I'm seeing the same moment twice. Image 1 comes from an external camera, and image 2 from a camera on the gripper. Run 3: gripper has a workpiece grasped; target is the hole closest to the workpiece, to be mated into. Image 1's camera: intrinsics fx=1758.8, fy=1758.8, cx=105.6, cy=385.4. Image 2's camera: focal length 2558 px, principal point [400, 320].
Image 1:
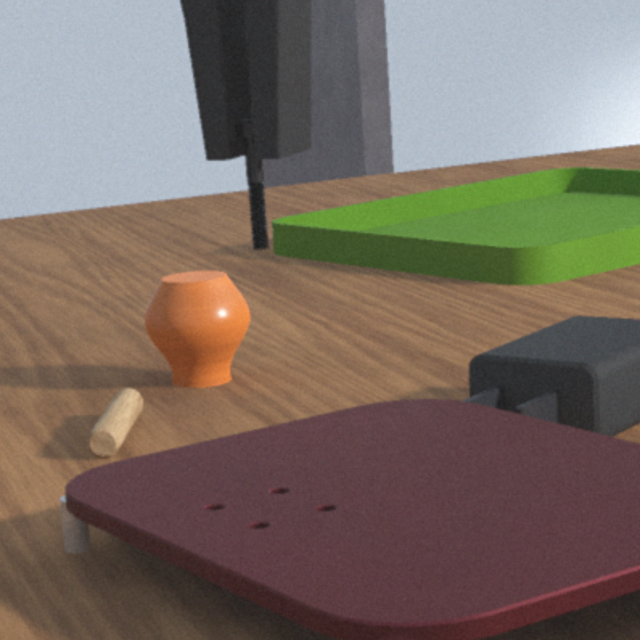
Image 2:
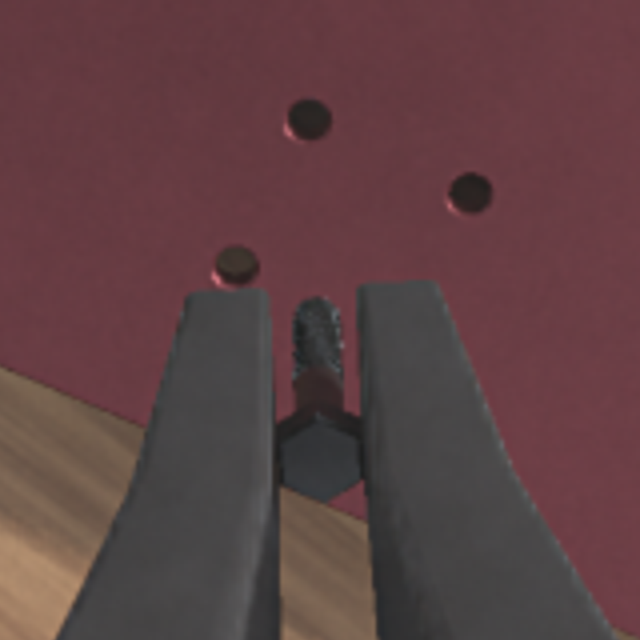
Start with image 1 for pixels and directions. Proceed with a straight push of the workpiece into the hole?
Yes. It's lined up and straight, so push it straight in.
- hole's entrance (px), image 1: [279, 490]
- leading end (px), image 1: [260, 248]
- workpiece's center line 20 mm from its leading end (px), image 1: [251, 129]
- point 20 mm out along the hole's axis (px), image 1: [271, 378]
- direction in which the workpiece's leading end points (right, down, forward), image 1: [0.10, 0.97, 0.22]
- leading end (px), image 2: [316, 318]
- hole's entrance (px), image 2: [308, 121]
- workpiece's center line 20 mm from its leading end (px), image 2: [320, 449]
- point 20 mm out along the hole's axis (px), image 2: [312, 202]
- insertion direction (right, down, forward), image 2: [-0.05, -0.35, 0.93]
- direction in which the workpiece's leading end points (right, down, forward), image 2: [-0.04, -0.36, 0.93]
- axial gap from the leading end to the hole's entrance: 42.6 mm
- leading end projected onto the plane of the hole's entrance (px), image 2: [306, 122]
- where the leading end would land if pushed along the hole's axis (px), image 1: [278, 490]
